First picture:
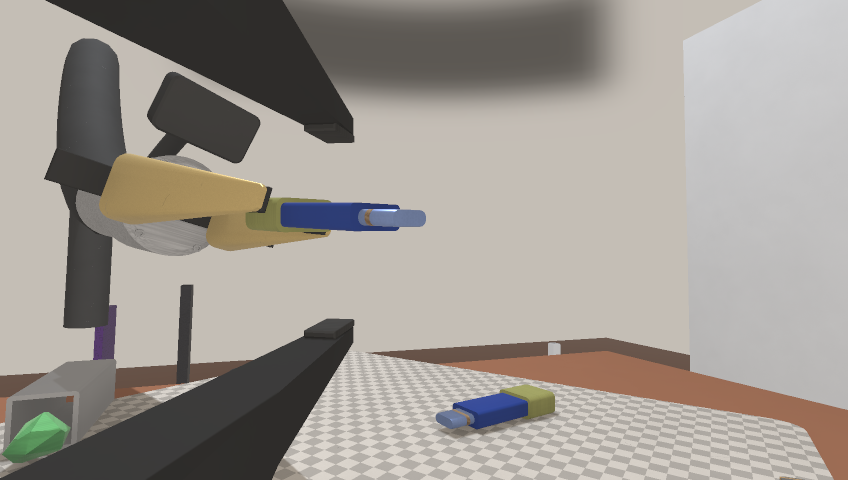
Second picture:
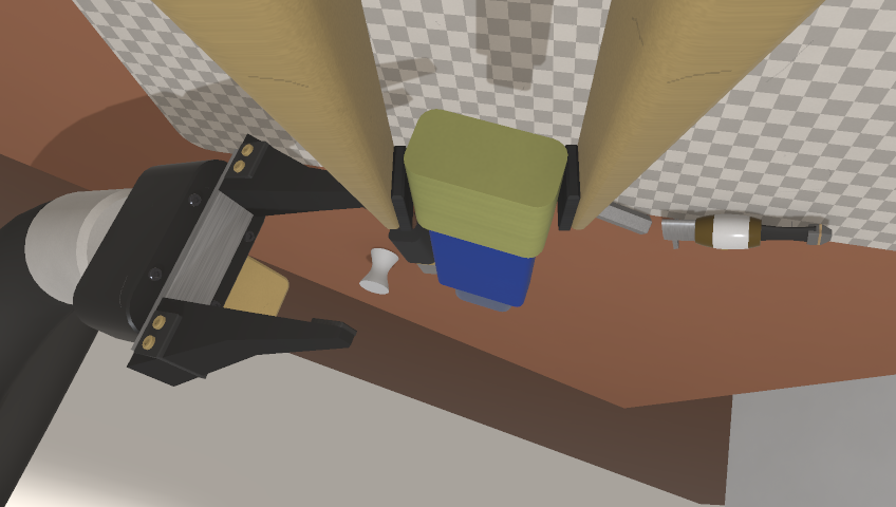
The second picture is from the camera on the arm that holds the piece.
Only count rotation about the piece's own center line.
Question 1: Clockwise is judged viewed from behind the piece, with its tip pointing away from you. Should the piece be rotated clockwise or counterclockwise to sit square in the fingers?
counterclockwise
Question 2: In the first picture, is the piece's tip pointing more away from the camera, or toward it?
toward
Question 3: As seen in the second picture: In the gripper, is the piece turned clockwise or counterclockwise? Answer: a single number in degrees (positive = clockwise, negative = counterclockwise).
17.3
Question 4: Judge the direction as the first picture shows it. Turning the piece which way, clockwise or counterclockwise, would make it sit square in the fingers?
clockwise
